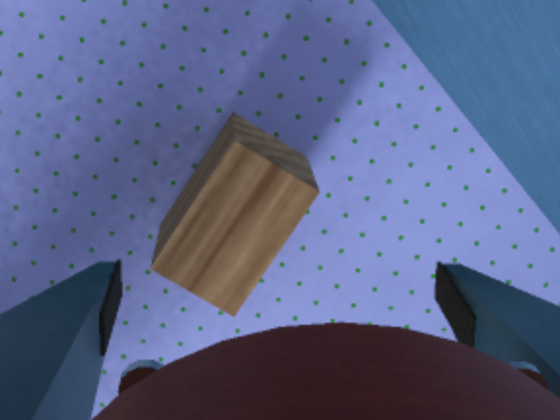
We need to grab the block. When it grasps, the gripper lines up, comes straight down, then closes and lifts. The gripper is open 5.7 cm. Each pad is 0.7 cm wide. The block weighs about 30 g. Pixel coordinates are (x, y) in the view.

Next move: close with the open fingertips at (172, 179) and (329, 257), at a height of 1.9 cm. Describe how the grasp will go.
It's held firmly, and lifts cleanly.
